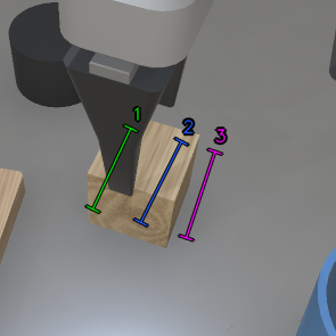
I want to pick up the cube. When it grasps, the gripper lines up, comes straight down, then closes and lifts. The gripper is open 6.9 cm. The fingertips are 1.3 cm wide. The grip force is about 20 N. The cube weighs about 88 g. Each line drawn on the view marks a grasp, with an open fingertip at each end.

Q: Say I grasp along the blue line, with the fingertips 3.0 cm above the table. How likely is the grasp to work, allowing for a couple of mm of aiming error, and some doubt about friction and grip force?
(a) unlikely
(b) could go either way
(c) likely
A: c
